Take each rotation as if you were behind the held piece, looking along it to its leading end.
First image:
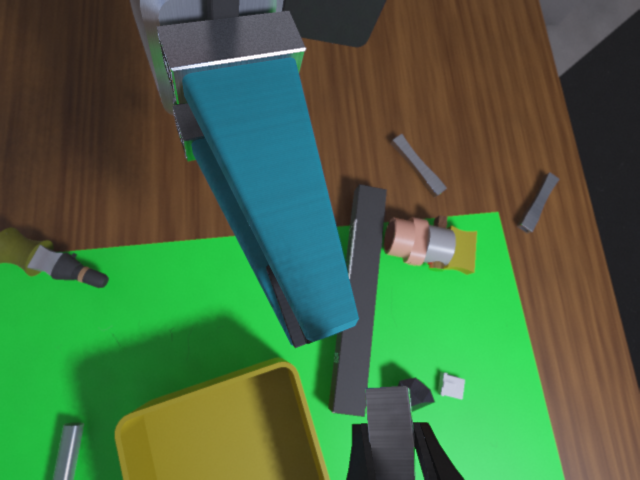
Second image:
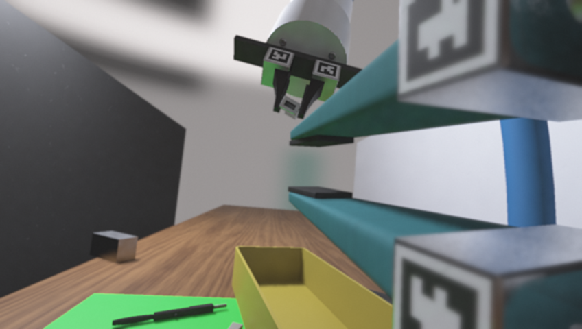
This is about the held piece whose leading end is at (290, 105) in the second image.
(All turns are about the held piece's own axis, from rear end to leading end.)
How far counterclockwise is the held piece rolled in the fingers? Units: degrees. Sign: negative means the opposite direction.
14
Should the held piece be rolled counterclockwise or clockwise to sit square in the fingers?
clockwise
